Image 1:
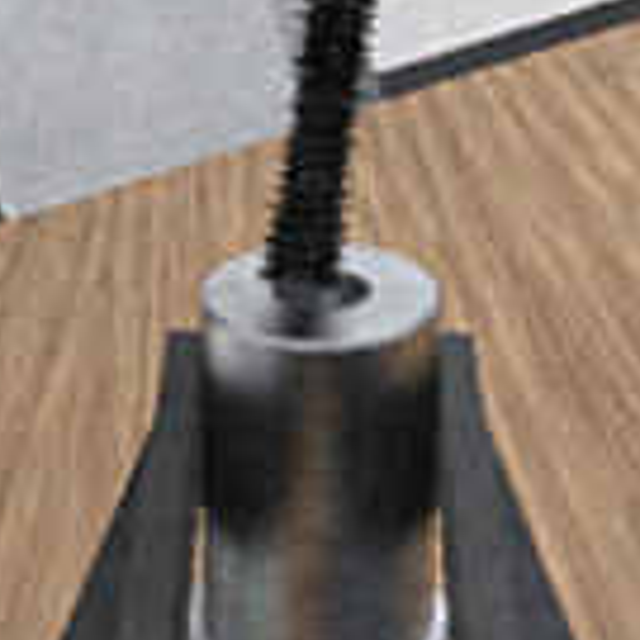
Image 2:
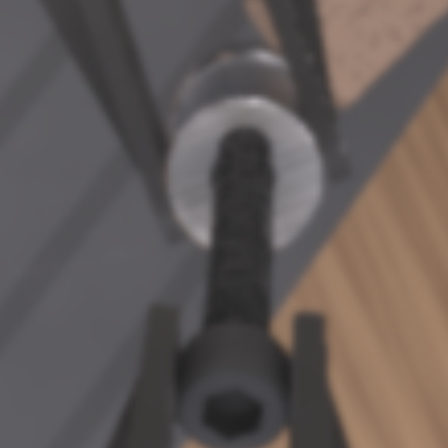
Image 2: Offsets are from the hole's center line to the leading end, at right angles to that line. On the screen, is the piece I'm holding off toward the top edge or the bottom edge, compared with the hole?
top

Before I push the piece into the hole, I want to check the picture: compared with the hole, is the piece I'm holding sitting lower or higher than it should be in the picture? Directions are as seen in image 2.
higher

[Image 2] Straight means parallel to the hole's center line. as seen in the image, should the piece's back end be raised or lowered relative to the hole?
it should be raised.

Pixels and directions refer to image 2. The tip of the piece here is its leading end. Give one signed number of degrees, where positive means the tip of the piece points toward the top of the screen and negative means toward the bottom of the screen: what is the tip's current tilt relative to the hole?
20.1

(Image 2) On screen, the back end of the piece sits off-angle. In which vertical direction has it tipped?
Down
